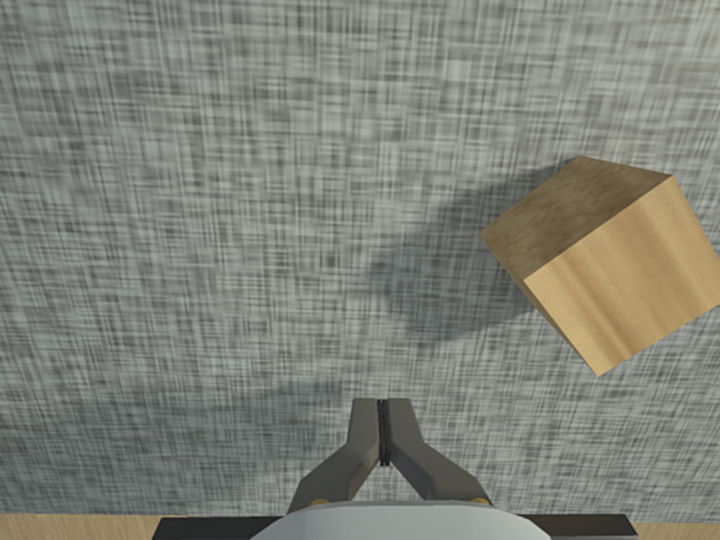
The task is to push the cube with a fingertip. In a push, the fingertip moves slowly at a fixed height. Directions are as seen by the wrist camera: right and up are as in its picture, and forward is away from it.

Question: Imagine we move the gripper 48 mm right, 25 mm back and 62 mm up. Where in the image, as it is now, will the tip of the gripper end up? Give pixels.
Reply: (550, 227)

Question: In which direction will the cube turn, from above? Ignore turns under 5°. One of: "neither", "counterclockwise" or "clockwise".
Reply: clockwise

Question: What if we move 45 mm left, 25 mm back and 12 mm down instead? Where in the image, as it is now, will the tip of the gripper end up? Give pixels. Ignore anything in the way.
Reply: (234, 479)

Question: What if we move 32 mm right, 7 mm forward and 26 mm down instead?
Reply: (464, 471)
